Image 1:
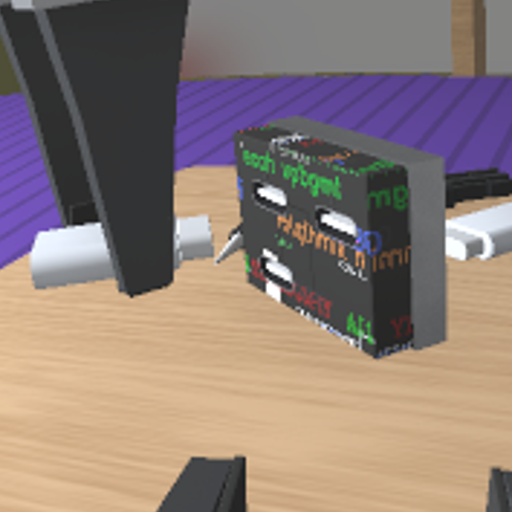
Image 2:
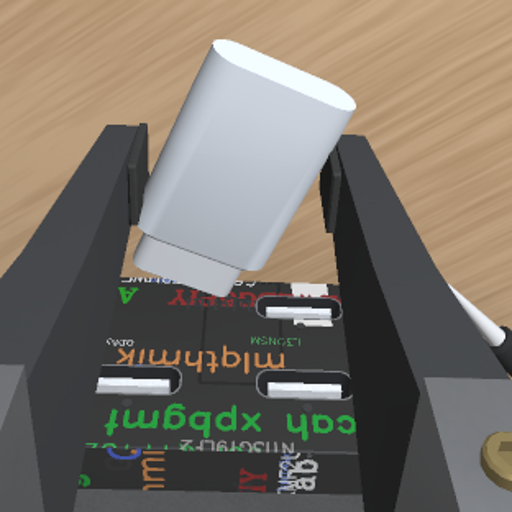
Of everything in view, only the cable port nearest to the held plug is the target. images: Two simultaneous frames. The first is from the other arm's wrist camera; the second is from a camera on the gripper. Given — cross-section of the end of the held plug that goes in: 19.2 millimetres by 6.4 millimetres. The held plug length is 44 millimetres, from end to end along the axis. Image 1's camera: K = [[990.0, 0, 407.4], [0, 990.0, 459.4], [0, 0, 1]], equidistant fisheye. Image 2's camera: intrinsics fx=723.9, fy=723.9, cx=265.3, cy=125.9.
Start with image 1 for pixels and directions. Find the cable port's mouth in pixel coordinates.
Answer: [335, 225]

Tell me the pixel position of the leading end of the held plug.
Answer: [211, 235]

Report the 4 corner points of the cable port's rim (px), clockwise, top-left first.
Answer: [314, 204], [355, 221], [357, 248], [316, 229]

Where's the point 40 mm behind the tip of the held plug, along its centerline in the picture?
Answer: [54, 257]

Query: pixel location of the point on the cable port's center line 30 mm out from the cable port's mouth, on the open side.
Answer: [230, 252]

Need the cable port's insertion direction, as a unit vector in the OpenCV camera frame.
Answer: [0.81, -0.33, 0.48]

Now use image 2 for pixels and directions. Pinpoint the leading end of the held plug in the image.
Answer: [181, 272]

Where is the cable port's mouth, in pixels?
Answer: [131, 379]

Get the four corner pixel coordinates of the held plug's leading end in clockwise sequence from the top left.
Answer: [135, 245], [229, 278], [228, 301], [130, 267]

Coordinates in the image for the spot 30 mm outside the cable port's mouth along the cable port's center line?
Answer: [127, 264]

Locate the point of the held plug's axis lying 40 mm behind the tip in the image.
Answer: [274, 97]

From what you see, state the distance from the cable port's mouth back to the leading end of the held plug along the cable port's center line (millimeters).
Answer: 30.1 mm

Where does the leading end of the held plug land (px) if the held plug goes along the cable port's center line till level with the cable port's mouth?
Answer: [181, 388]

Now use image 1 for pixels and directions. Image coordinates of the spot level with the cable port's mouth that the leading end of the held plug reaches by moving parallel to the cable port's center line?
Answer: [314, 209]

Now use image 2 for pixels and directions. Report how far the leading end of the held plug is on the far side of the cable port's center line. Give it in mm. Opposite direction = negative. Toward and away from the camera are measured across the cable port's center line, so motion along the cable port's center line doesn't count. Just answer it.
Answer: -3.4

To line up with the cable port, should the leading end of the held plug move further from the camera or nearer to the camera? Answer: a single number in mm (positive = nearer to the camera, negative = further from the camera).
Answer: -3.4

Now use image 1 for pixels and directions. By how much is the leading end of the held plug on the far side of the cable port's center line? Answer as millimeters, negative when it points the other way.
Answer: +9.1

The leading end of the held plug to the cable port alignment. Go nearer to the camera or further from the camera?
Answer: nearer

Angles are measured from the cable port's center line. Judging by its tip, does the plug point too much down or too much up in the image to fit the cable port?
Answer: down

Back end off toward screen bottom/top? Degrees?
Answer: Toward screen top, 8°
